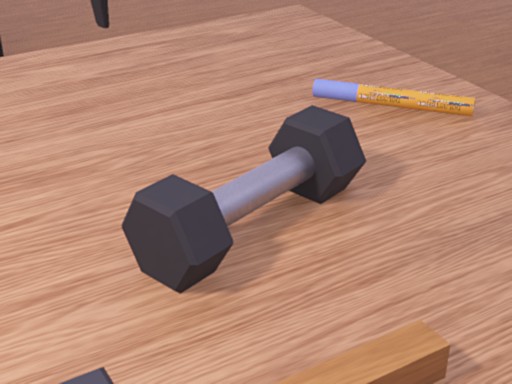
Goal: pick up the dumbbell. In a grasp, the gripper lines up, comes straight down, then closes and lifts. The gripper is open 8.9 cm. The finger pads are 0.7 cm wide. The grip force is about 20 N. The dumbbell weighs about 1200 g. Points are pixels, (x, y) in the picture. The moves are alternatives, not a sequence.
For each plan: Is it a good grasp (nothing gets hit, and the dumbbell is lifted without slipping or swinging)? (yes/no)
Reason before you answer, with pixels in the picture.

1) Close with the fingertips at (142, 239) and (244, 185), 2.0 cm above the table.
Way in: a finger hits the dumbbell at (139, 193).
Answer: no

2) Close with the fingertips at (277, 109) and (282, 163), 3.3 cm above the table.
Way in: a finger hits the dumbbell at (286, 155).
Answer: no
